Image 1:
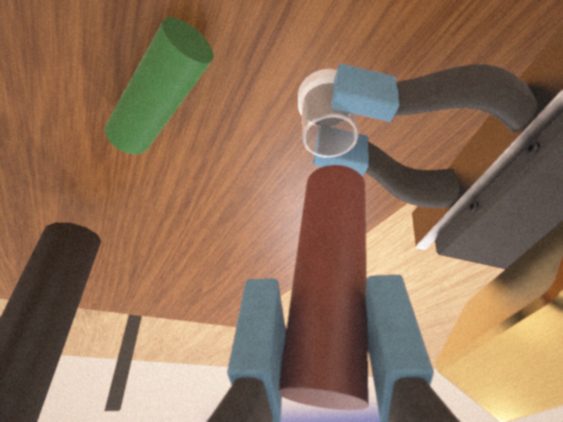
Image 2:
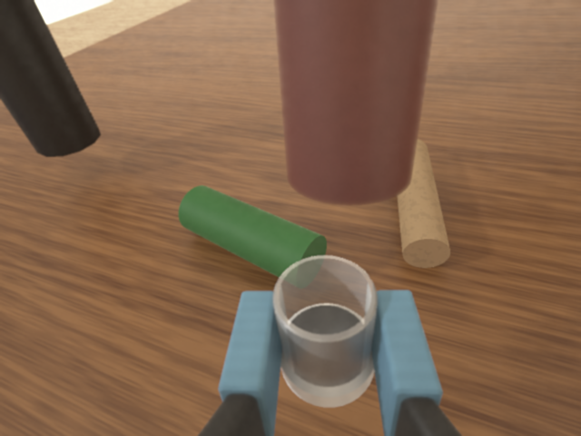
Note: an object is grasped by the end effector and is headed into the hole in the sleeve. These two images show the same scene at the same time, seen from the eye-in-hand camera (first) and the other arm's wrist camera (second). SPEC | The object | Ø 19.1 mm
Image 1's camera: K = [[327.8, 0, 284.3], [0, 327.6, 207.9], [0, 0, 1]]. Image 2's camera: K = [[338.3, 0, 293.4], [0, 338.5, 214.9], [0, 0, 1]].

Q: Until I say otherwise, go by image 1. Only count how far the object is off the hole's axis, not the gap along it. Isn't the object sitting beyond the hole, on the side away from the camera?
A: No

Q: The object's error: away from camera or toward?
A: Toward the camera.

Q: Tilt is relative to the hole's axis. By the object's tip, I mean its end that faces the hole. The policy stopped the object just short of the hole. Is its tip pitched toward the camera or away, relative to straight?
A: Its tip is pitched away from the camera.

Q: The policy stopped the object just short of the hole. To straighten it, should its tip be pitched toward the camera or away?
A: Its tip should be pitched toward the camera.

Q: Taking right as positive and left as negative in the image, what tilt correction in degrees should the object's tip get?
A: -7°

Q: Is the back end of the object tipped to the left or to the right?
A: left

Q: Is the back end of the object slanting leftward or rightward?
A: It slants leftward.
